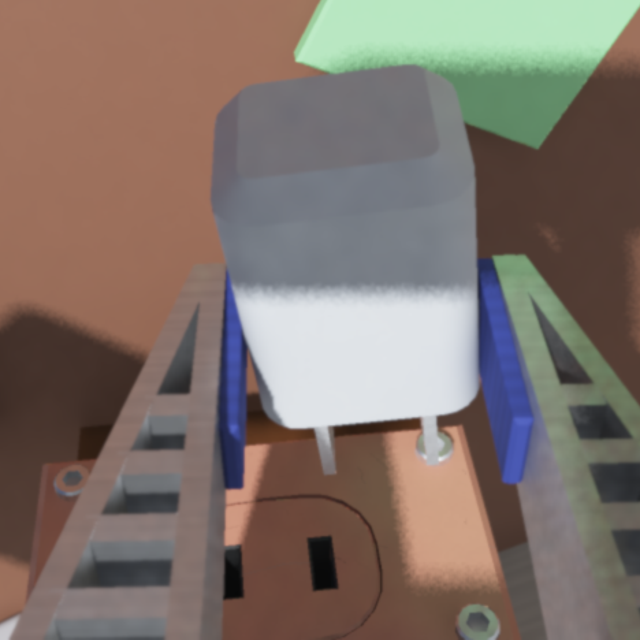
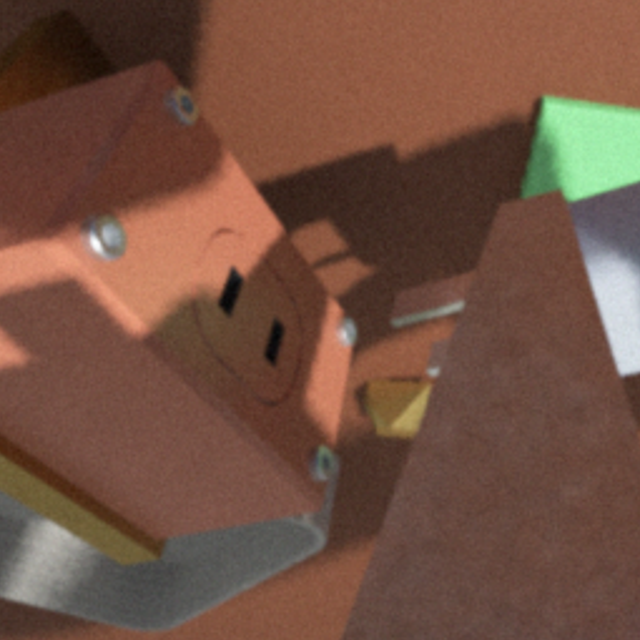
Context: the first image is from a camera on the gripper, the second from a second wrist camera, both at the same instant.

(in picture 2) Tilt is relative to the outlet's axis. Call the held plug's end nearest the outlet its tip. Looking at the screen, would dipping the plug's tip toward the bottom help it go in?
No

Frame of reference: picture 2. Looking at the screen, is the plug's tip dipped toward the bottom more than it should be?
Yes

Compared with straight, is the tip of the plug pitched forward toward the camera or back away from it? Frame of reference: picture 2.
The tip is pitched back away from the camera.

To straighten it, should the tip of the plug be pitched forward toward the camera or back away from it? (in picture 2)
The tip should be pitched forward toward the camera.

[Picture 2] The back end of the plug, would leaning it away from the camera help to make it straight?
Yes

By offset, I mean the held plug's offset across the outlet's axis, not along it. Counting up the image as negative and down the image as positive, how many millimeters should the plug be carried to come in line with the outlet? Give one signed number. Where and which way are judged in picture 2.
-9 mm

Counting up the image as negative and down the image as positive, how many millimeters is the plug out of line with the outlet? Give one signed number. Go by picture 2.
+9 mm

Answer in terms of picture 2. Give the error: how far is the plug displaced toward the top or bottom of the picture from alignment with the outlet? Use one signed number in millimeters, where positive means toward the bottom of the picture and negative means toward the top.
+9 mm

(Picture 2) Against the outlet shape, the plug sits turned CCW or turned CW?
CW

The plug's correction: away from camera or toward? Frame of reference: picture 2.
Toward the camera.
